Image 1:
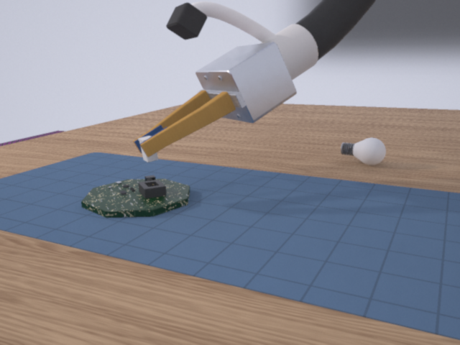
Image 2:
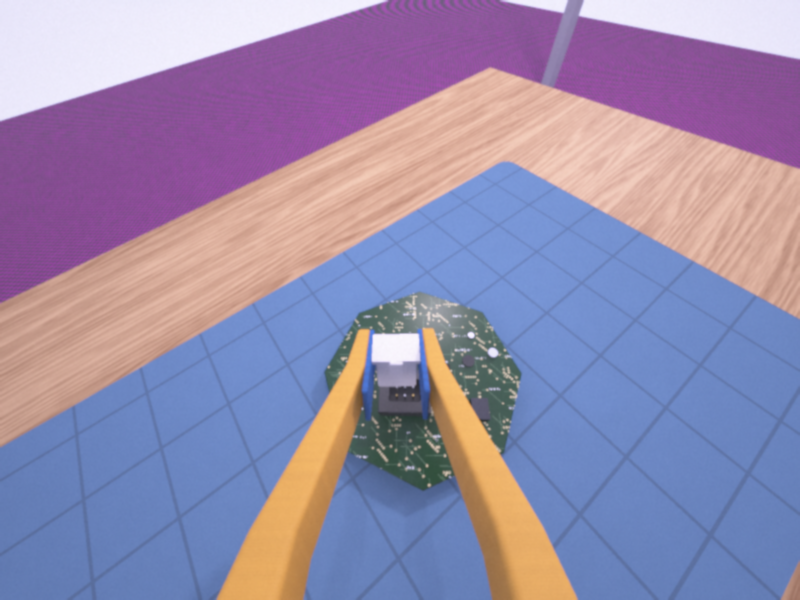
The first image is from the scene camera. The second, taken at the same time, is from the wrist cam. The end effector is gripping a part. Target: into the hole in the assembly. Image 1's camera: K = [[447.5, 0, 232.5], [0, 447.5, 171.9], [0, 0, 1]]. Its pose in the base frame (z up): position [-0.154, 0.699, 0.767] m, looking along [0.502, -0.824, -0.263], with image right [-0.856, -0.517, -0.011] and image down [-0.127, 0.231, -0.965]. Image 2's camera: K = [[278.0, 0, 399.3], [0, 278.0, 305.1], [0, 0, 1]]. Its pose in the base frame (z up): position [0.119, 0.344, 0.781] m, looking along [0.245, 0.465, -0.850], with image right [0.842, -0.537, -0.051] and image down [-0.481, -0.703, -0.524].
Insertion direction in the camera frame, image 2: [0.05, 0.52, 0.85]
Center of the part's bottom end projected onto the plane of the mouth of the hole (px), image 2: [400, 390]
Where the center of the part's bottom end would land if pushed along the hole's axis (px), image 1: [152, 184]
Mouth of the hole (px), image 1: [151, 184]

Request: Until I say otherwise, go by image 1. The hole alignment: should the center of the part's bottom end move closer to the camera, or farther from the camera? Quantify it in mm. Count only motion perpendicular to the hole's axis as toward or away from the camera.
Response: Farther, 2.4 mm

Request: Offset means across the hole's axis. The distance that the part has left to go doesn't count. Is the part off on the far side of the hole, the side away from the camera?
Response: No
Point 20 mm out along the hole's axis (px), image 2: [403, 378]
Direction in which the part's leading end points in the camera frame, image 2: [0.01, 0.64, 0.77]
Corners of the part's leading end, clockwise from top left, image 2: [379, 363], [414, 362], [416, 386], [378, 386]
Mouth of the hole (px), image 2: [404, 390]
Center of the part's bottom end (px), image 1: [151, 159]
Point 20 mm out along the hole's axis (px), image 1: [150, 164]
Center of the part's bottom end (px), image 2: [397, 374]
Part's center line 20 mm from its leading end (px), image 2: [396, 350]
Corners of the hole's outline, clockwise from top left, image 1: [144, 182], [155, 181], [159, 185], [148, 186]

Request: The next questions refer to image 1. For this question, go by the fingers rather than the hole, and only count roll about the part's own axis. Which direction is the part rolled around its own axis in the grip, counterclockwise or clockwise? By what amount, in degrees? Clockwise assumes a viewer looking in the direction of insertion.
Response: 0 degrees
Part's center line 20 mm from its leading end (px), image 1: [146, 139]

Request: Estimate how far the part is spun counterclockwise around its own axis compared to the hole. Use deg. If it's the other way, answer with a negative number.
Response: 3
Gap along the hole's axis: 25.2 mm

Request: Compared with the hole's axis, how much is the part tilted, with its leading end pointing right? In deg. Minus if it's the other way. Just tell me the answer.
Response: 9

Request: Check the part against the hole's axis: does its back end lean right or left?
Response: Left
